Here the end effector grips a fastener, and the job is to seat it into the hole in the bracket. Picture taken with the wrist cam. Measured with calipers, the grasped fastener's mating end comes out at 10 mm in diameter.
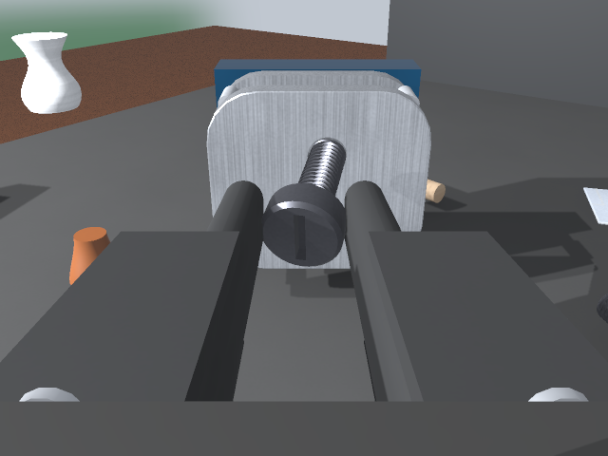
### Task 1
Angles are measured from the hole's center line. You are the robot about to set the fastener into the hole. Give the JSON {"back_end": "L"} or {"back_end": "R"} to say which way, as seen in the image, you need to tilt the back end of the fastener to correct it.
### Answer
{"back_end": "R"}
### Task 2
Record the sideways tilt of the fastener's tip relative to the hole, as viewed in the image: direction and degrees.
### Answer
Right, 14°
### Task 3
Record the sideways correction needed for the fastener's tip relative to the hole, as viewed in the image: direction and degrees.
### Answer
Left, 14°
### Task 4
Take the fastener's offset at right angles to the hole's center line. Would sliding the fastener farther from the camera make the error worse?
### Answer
No
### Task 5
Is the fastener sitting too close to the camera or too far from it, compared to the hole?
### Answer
Too close
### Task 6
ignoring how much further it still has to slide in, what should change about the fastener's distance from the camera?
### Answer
make it farther
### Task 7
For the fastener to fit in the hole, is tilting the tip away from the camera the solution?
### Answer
Yes
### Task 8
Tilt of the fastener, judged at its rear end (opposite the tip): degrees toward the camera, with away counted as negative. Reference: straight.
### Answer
-11°
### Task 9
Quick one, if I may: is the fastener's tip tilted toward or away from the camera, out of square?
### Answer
Toward
